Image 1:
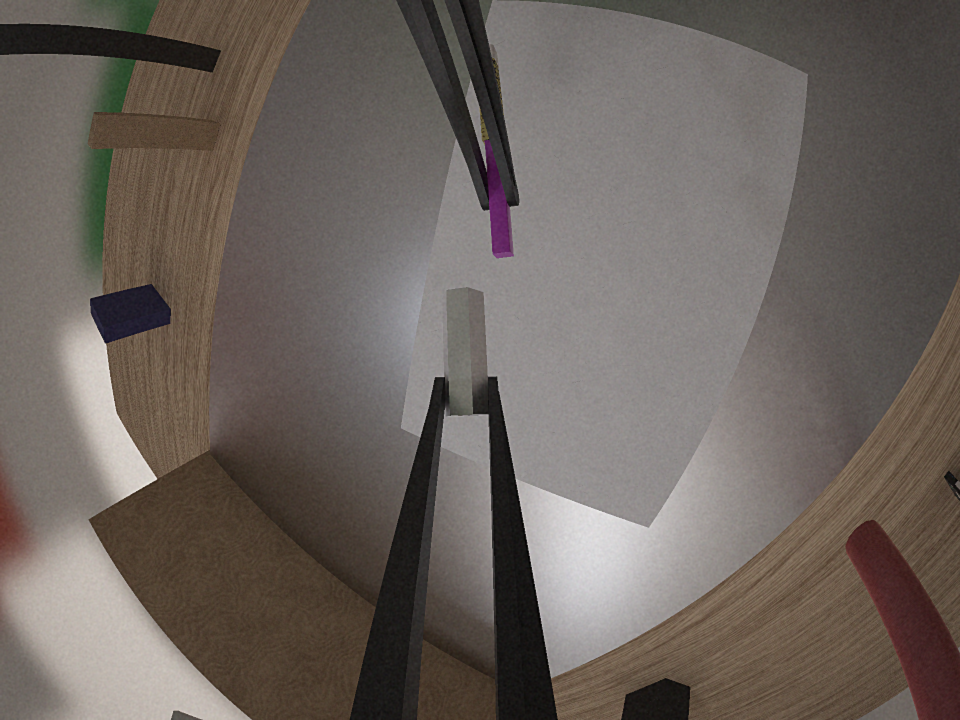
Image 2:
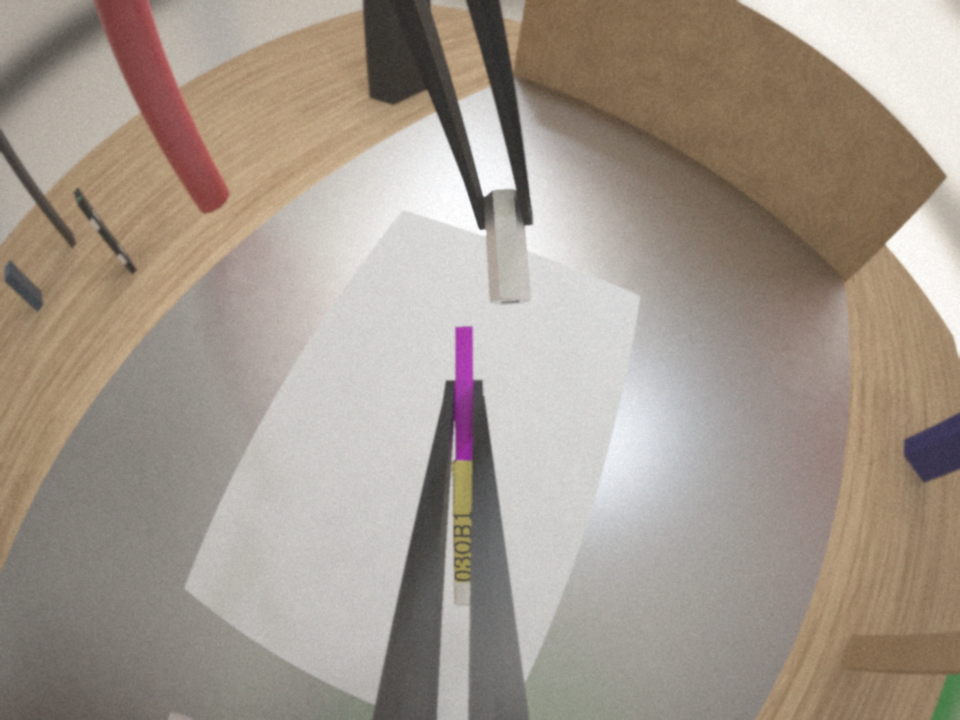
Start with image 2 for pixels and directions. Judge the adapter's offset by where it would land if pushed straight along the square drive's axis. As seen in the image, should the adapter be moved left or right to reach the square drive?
Left
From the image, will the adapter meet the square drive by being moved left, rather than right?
Yes
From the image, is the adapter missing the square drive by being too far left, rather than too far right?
No
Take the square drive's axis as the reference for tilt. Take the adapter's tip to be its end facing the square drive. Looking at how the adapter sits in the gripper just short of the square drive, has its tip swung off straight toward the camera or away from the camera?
Its tip has swung 9° away from the camera.
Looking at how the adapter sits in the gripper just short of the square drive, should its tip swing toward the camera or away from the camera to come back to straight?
Its tip should swing 9° toward the camera.
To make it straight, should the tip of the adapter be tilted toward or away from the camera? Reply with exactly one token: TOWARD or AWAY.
TOWARD
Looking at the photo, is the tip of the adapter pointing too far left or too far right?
It's pointing too far right.
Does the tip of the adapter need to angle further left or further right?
Further left
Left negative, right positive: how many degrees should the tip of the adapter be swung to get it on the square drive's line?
-2°
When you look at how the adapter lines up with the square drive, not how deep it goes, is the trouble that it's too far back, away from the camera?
Yes
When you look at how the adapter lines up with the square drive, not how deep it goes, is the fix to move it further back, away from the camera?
No
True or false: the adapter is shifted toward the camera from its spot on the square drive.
False
